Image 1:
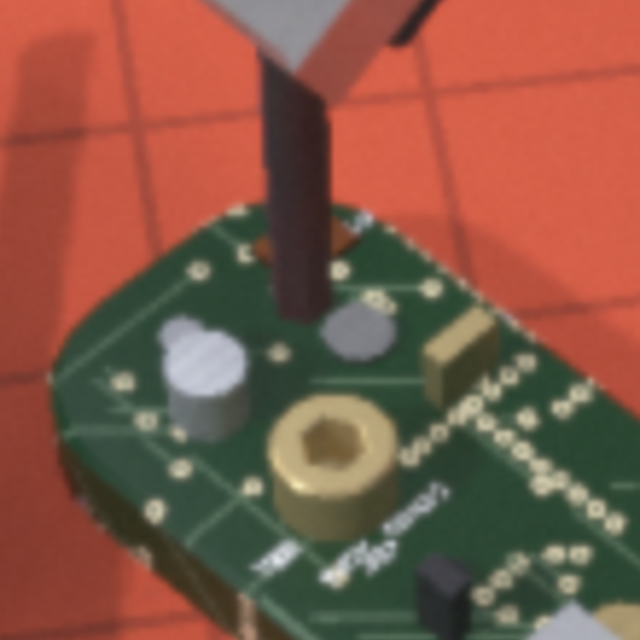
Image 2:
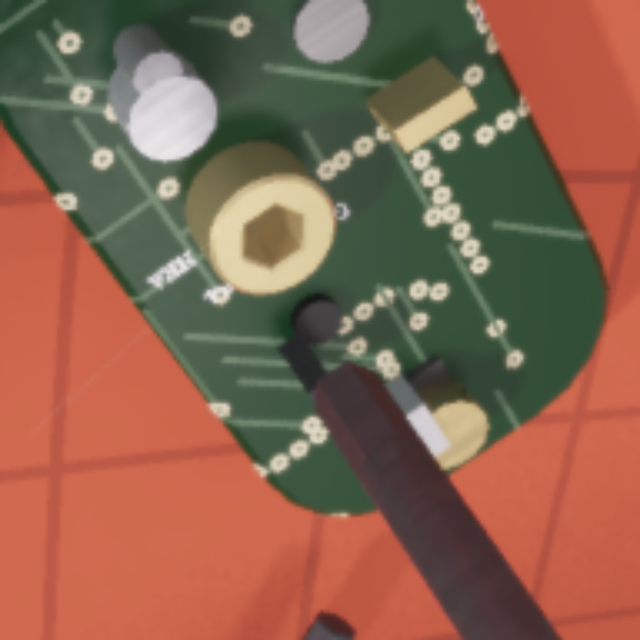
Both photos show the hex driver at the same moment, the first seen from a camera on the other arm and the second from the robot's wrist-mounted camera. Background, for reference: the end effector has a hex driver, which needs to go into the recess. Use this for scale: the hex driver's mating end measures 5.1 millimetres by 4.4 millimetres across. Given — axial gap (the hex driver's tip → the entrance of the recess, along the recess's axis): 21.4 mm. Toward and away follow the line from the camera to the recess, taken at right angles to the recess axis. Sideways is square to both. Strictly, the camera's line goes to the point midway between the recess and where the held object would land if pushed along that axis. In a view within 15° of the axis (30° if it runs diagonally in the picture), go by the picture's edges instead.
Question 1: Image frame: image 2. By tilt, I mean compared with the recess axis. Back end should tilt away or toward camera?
toward
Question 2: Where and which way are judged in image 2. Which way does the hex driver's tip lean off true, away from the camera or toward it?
Toward
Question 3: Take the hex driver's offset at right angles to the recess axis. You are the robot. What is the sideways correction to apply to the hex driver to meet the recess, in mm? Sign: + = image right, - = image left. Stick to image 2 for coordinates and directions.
+3 mm
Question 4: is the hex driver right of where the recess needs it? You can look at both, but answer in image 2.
no
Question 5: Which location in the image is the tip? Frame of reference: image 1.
(303, 302)
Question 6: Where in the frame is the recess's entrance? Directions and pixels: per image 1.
(333, 442)
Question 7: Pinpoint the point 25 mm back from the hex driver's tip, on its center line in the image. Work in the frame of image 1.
(294, 103)
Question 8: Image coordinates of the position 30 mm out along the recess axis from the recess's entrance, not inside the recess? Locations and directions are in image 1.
(322, 216)
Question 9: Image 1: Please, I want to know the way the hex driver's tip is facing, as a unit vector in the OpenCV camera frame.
[-0.09, 0.52, 0.85]
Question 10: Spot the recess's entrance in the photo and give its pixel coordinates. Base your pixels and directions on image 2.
(274, 237)
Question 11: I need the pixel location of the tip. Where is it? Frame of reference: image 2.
(342, 388)
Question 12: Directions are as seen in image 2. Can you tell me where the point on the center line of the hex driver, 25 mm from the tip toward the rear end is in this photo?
(487, 604)
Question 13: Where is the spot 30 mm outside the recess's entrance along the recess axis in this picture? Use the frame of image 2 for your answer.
(418, 430)
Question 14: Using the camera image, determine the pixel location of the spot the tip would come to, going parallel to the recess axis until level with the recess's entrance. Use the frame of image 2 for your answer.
(248, 255)
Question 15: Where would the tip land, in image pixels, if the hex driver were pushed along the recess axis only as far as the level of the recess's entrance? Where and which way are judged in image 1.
(312, 459)
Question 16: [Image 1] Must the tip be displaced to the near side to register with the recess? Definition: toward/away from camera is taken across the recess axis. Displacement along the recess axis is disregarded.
No
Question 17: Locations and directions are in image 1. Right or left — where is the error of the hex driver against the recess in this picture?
Left
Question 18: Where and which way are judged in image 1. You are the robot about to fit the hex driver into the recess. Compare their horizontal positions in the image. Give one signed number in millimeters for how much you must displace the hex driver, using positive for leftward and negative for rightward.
-2 mm
